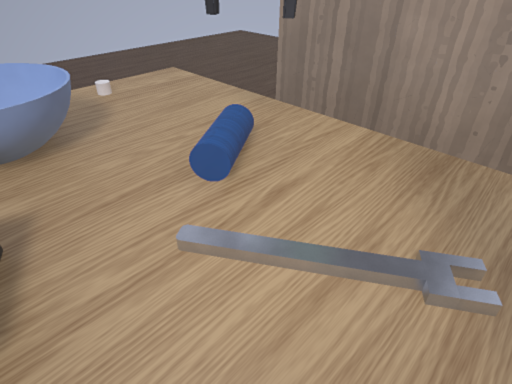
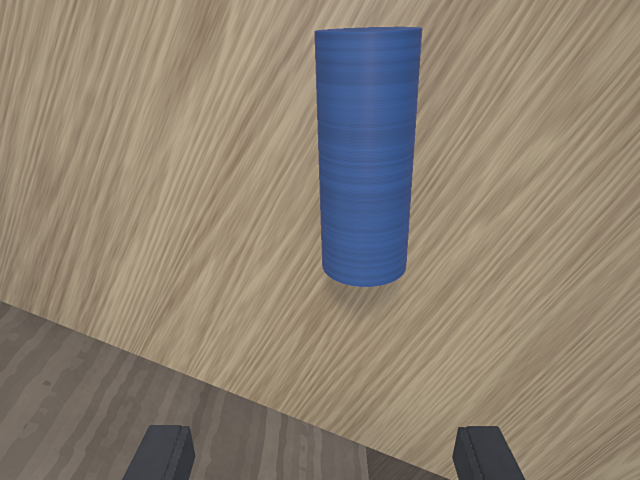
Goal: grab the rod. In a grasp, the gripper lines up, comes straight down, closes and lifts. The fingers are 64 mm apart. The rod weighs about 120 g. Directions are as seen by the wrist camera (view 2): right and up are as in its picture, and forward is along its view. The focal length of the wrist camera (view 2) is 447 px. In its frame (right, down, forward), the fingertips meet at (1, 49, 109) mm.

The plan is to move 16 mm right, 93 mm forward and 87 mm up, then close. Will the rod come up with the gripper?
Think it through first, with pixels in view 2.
Open fingertips: (287, 157) and (429, 157)
Their height above the table: 13 mm
Way in: clear.
The fingers overlap it by 28 mm from their tips.
Width at the pads: 40 mm
Once gripped, the pads press on it head-on.
Weight: about 120 g
Center of mass: (365, 160), 1 mm horizontally from the middle of where it's gripped
The pads can hold that.
Answer: Yes

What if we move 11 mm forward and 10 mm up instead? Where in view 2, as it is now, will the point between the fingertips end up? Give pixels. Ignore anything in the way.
(323, 386)

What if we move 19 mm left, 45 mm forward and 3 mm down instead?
(268, 391)
